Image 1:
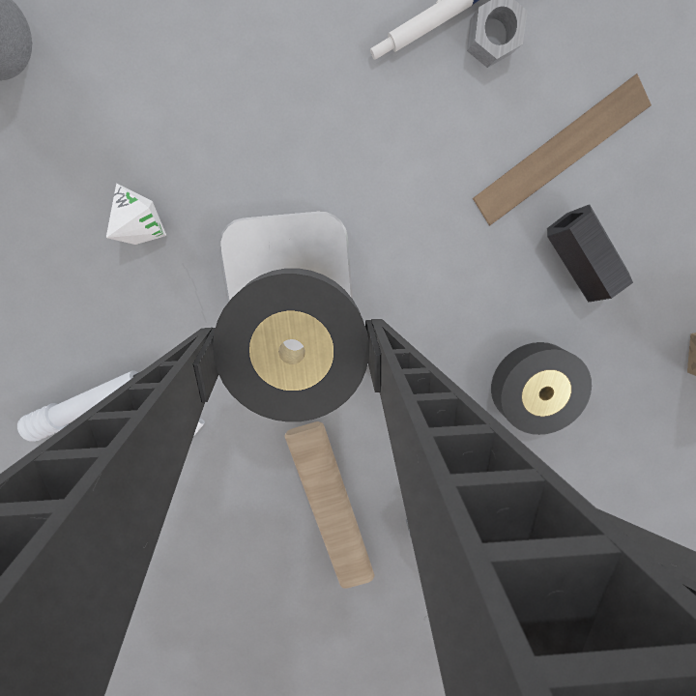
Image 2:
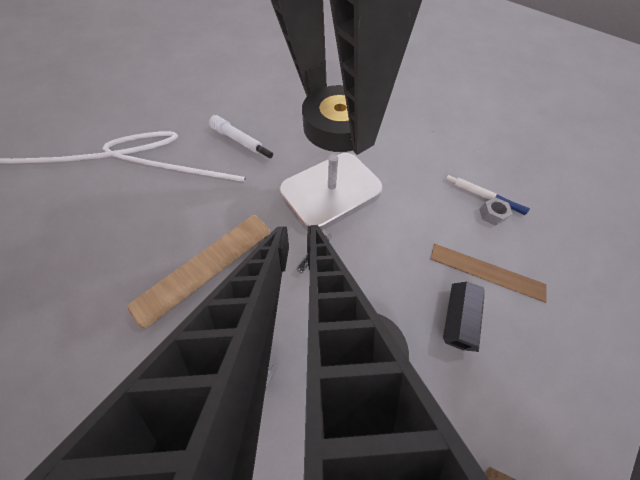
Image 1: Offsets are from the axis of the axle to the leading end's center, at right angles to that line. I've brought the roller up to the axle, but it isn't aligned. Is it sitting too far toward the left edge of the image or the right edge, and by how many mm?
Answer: The right edge, 4.6 mm
